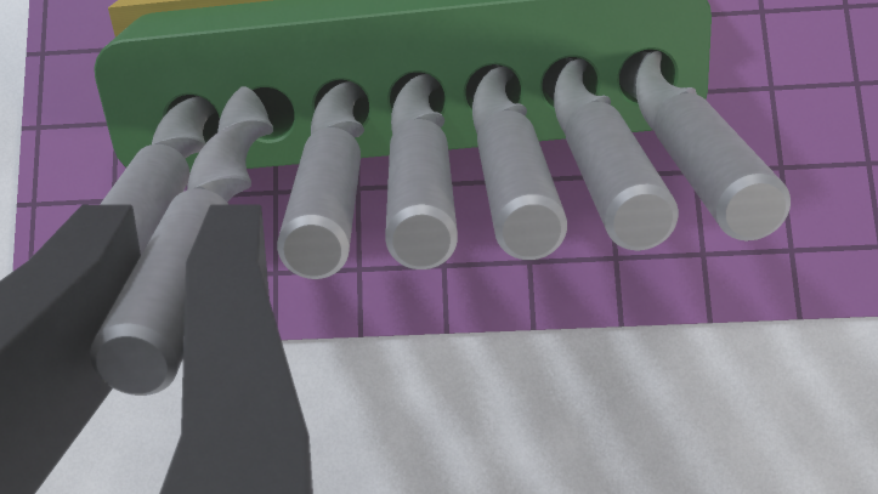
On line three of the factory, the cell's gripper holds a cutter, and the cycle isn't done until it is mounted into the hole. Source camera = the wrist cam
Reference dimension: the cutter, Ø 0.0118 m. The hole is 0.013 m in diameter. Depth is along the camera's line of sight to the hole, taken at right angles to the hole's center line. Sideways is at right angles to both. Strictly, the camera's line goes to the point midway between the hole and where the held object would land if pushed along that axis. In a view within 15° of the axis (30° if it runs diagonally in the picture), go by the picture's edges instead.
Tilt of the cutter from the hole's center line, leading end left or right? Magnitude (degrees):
0 deg
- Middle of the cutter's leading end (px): [253, 109]
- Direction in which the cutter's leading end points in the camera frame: [0.02, -0.49, 0.87]
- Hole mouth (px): [266, 114]
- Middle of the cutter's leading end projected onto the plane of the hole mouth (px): [257, 100]

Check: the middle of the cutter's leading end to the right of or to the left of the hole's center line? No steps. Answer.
Left

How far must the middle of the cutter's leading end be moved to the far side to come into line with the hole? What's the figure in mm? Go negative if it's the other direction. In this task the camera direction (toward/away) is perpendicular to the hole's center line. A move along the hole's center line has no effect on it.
2.2

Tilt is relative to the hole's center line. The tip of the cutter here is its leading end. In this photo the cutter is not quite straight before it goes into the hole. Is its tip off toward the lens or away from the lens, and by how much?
Toward the lens, 2°
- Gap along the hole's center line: 6.9 mm
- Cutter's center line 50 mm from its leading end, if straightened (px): [212, 196]
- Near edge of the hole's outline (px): [277, 90]
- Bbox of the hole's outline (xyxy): [239, 87, 294, 140]
